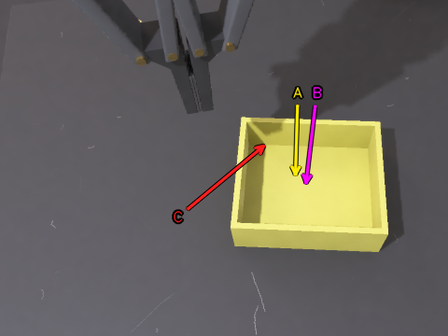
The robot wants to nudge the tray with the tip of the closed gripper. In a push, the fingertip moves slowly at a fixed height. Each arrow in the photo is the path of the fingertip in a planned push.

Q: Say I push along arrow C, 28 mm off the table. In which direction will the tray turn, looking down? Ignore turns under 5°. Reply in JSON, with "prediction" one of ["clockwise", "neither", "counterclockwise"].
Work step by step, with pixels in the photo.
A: The push goes from (187, 208) to (263, 146).
In the photo, it goes mostly right.
The center of mass is at (308, 186). Projected to the push's height, it's at (309, 175).
The push's line passes above the center of mass.
Pushing right, above the center of mass, turns it clockwise.
Answer: {"prediction": "clockwise"}
